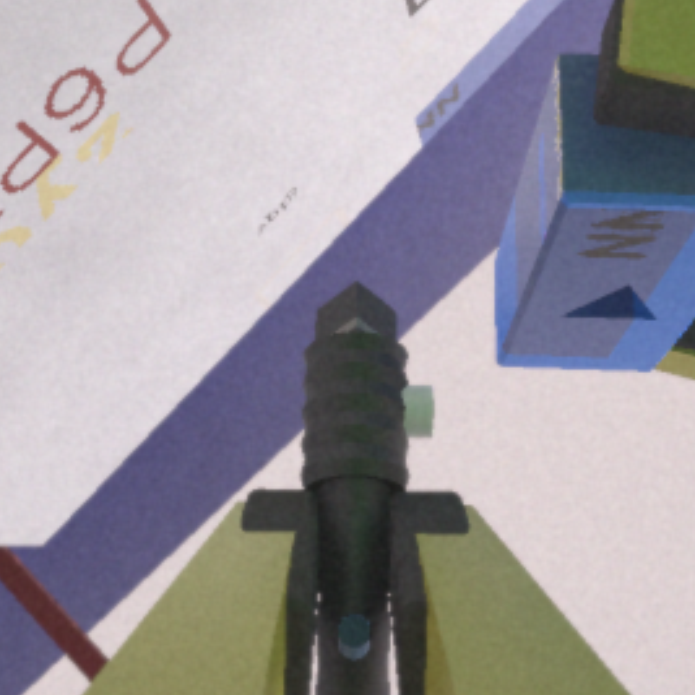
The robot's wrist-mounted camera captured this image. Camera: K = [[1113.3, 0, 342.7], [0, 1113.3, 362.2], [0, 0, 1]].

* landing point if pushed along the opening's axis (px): (356, 296)
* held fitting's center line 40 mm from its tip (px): (353, 655)
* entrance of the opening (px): (614, 307)
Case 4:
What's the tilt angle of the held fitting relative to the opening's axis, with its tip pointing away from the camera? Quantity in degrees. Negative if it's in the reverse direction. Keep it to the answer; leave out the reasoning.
3
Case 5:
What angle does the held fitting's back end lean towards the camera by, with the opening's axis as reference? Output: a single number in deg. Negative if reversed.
3
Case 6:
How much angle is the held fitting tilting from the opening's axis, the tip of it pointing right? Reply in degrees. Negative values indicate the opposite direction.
-2
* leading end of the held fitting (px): (356, 299)
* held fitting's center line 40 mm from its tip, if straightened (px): (343, 657)
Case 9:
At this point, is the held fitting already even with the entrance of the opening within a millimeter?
yes
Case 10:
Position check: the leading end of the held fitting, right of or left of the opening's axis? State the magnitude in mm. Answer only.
left, 30 mm
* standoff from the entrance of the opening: 0 mm
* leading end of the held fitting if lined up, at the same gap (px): (615, 310)
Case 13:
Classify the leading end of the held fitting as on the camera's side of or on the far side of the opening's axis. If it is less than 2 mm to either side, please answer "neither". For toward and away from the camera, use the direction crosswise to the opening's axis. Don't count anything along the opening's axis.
camera's side
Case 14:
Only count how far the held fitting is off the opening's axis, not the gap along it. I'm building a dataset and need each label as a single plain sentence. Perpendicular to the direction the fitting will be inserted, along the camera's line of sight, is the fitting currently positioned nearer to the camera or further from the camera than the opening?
It is positioned nearer to the camera.
